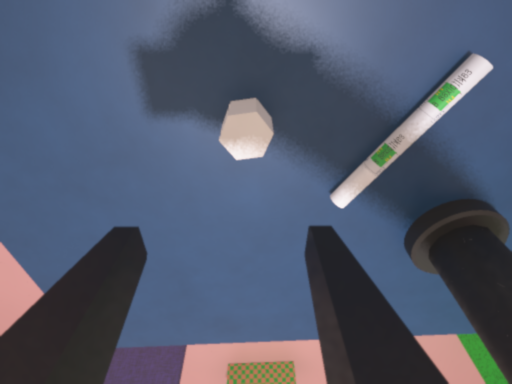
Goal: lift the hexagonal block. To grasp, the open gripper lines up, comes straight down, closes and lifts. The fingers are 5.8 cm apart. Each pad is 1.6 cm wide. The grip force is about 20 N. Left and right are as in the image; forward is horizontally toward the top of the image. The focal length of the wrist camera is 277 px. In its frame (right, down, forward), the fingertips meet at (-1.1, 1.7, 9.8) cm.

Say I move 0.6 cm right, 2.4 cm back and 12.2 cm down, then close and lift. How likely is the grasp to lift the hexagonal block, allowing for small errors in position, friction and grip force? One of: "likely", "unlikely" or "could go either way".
could go either way
